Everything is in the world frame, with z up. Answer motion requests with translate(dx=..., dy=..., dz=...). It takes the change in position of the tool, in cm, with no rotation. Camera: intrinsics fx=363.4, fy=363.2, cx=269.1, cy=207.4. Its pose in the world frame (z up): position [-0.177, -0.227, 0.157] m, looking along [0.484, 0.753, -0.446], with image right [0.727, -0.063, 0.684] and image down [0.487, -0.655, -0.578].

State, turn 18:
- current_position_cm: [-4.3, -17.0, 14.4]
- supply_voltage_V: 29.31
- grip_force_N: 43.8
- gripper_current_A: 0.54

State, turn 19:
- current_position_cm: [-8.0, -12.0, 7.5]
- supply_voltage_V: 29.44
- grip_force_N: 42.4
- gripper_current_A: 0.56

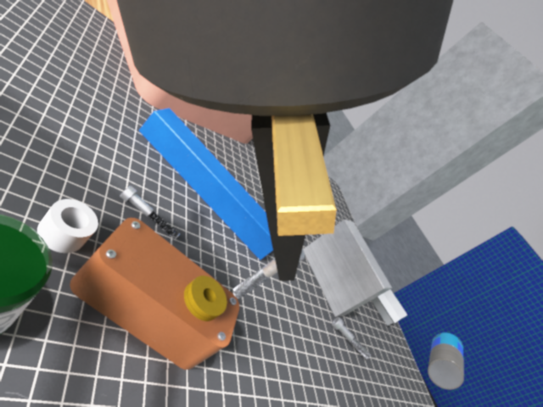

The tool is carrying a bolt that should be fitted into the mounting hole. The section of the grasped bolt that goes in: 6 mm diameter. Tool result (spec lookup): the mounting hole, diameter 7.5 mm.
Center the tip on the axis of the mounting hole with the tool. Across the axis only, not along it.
translate(dx=-1.1, dy=-0.1, dz=0.0)

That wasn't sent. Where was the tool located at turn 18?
[-4.3, -17.0, 14.4]

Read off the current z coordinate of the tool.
7.5 cm

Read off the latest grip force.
42.4 N
